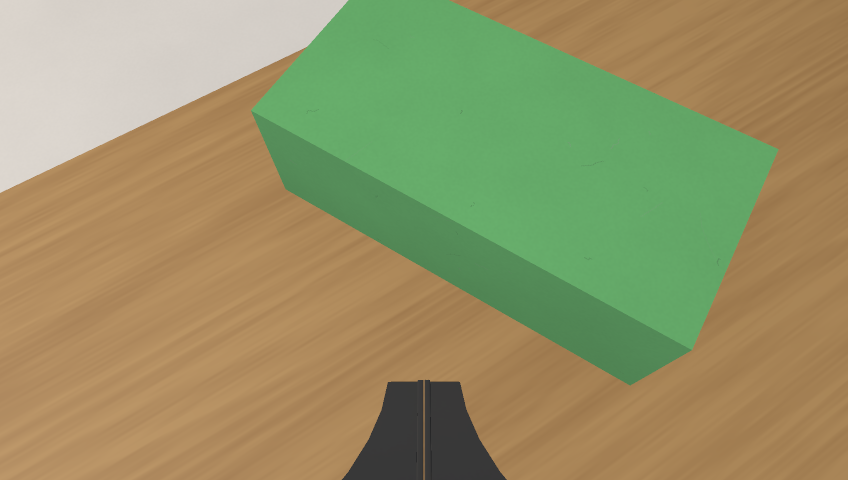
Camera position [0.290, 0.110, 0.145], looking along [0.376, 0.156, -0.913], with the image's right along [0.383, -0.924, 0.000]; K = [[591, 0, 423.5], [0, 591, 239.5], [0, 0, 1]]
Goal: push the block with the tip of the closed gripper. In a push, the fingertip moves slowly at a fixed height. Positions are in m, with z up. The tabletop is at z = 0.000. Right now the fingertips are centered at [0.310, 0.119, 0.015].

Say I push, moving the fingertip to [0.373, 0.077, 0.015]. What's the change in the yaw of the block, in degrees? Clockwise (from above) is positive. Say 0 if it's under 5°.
-34
